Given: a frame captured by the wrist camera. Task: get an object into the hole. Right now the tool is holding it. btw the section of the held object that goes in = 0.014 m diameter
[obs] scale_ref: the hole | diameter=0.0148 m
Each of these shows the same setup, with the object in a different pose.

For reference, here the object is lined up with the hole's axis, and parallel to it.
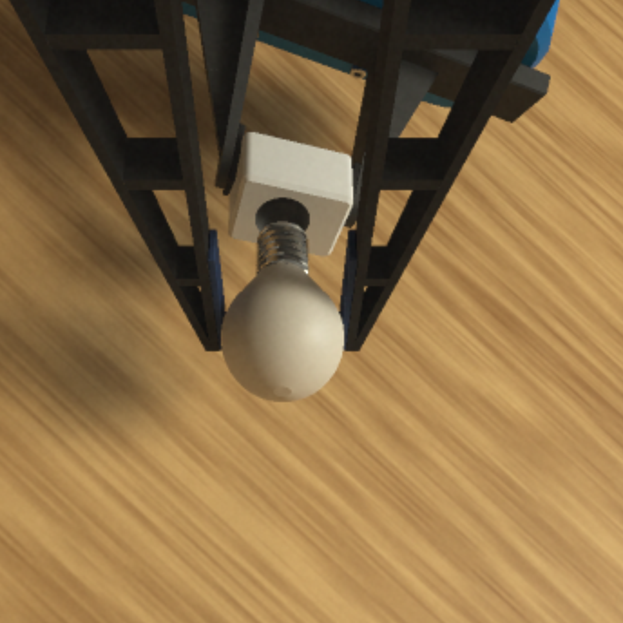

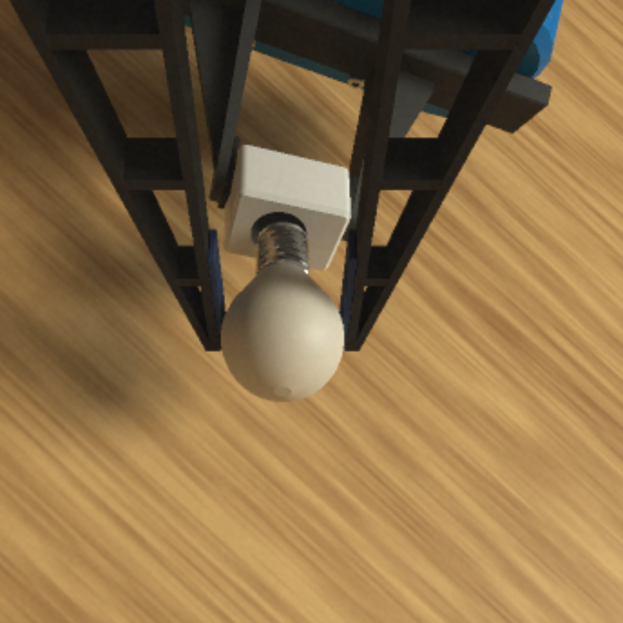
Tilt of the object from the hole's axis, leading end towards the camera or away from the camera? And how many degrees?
0°
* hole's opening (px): (278, 234)

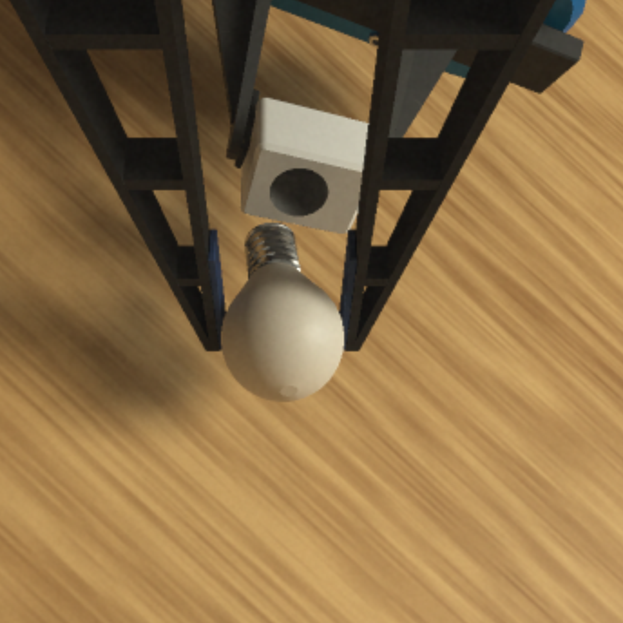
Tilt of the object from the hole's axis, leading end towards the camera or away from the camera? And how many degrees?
0°
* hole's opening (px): (298, 193)

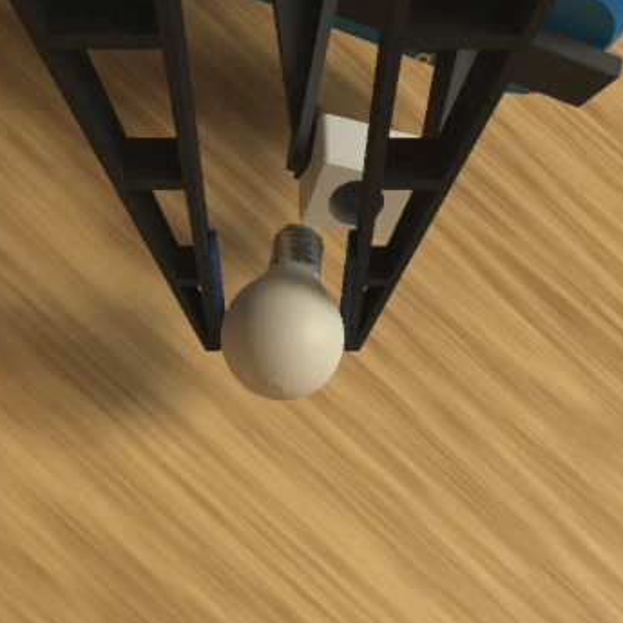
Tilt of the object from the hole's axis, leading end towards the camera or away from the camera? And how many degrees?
away, 3°
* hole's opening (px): (356, 203)

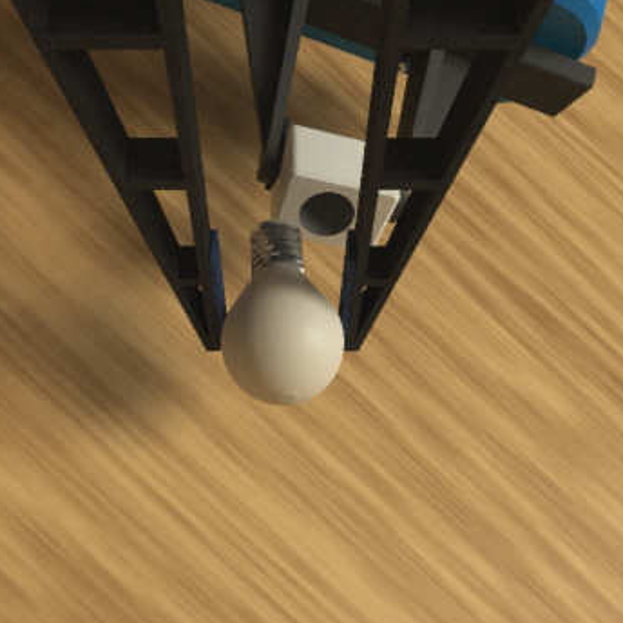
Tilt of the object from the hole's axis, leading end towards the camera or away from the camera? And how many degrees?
towards, 5°
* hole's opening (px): (326, 214)

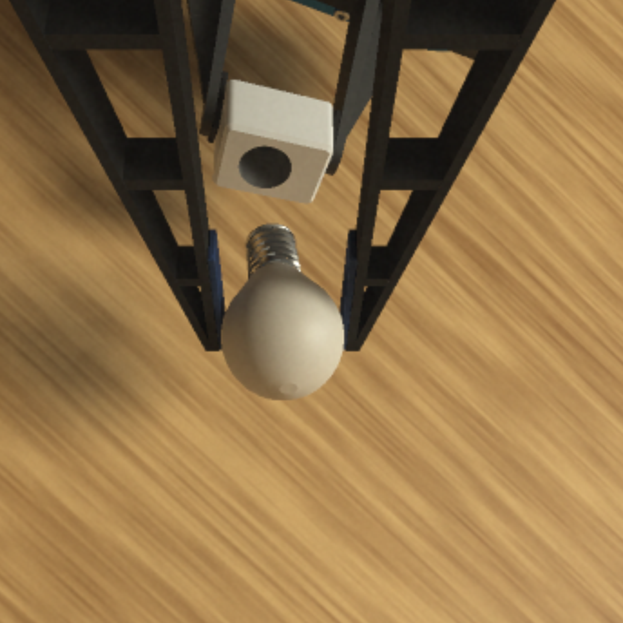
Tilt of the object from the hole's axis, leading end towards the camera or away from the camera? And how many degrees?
away, 7°
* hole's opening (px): (265, 168)

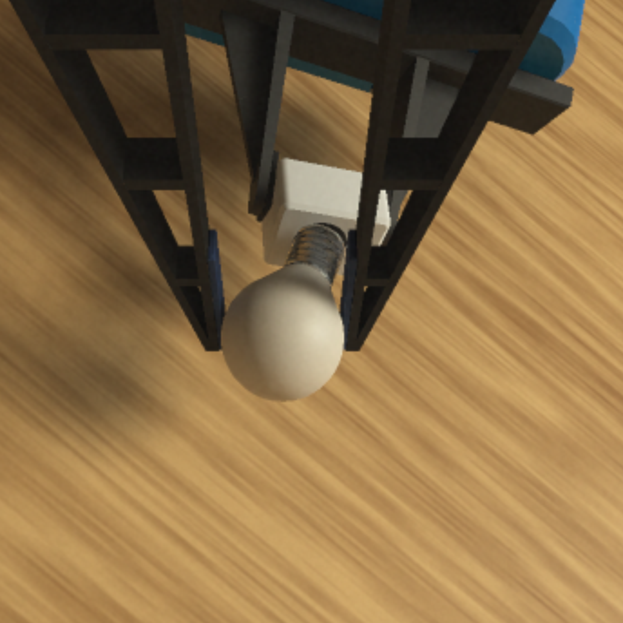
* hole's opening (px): (319, 244)

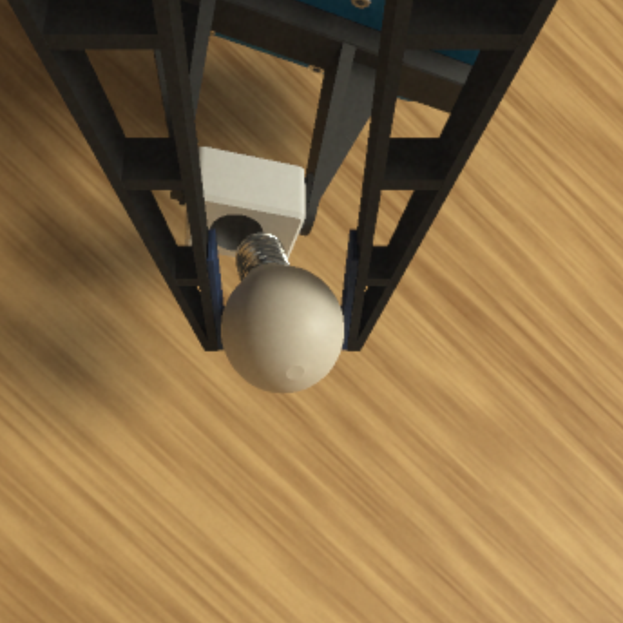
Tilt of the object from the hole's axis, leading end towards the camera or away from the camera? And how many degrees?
away, 19°
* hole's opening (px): (236, 233)
